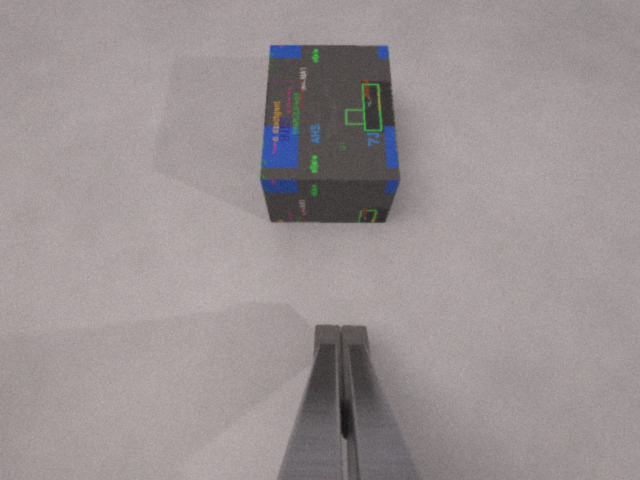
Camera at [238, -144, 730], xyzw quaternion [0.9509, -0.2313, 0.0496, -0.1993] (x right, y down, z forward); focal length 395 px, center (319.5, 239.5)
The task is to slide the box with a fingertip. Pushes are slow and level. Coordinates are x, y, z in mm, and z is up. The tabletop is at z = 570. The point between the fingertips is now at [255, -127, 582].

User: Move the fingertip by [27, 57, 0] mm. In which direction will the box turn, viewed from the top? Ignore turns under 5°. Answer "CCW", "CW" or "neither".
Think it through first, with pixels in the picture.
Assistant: The push goes from [339, 343] to [331, 194].
In the picture, it goes mostly up.
The center of mass is at [328, 135]. Projected to the push's height, it's at [328, 142].
The push's line passes through the center of mass.
Pushing up, through the center of mass, slides it with almost no turn.
Answer: neither

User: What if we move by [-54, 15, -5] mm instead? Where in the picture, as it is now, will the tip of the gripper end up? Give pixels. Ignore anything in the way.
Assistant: [189, 379]
